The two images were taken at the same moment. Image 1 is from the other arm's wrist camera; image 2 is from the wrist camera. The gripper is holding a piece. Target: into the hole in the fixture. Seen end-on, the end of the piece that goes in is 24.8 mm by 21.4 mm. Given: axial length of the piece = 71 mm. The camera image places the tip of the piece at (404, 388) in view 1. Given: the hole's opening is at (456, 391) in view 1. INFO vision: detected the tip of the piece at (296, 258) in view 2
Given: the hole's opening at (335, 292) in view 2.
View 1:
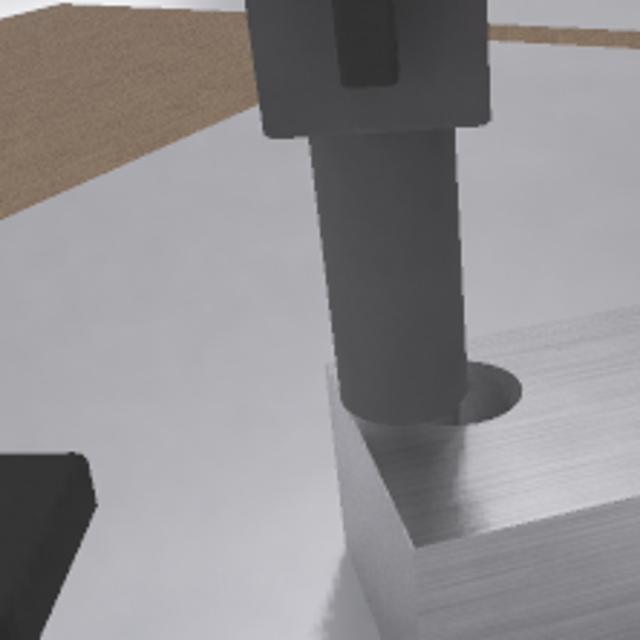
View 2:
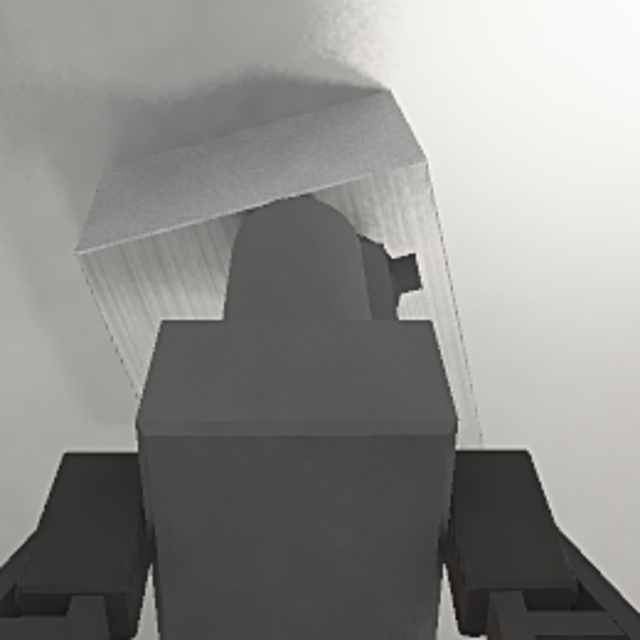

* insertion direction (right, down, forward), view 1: [0.04, 0.89, 0.46]
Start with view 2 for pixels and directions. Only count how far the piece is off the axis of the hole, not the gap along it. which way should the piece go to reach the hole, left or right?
right
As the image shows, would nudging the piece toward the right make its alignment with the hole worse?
No
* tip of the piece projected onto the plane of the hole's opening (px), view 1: (406, 415)
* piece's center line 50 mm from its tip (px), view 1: (378, 93)
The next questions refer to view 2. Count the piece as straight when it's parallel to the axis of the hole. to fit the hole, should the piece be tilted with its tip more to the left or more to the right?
left
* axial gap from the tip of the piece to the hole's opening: 5.2 mm
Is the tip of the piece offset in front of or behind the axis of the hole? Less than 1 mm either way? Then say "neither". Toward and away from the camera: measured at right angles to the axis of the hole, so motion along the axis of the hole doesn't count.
in front
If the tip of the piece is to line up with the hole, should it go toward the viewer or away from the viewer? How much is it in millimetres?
away, 10.0 mm
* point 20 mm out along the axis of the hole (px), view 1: (451, 286)
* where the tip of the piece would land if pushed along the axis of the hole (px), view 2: (295, 246)
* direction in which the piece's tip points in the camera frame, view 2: [-0.02, -0.51, 0.86]
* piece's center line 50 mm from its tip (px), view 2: (297, 431)
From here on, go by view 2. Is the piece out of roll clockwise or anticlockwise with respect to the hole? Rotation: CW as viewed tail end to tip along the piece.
clockwise
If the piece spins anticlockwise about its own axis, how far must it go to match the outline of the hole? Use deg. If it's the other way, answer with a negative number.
15
